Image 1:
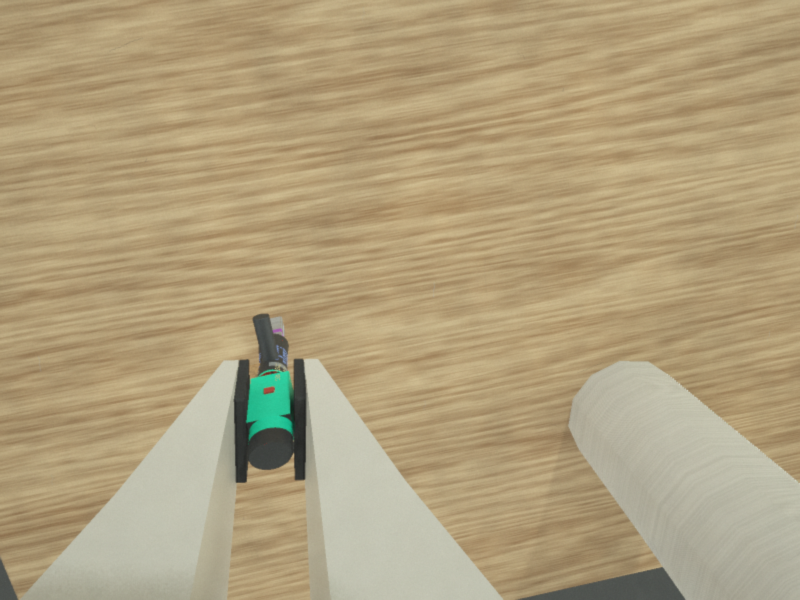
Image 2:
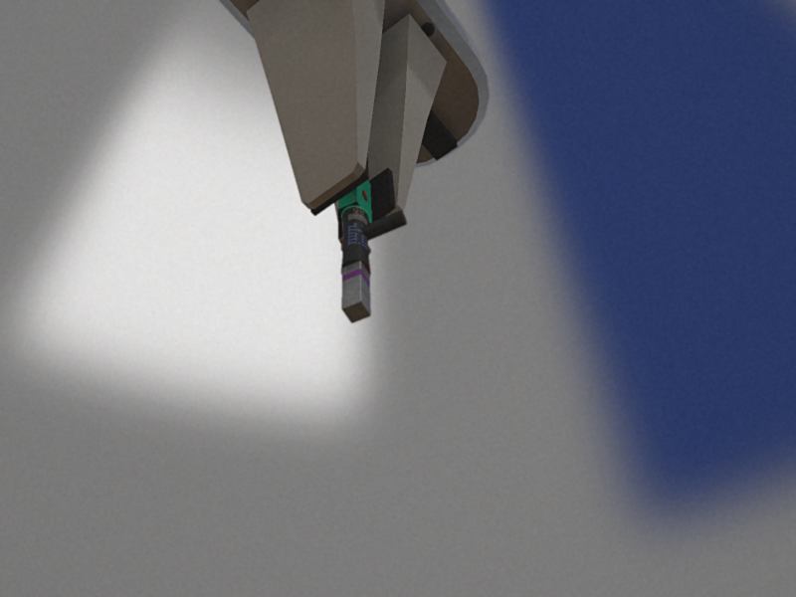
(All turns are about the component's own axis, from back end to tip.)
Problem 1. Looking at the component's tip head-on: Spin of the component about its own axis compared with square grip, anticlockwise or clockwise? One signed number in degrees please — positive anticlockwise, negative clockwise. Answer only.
-12
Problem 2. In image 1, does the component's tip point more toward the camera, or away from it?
Away
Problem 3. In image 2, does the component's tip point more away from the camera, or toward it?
Toward
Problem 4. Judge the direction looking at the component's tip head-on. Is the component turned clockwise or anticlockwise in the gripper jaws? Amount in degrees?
Clockwise, 12°
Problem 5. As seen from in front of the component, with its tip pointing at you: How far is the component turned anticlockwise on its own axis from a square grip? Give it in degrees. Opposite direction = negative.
-12
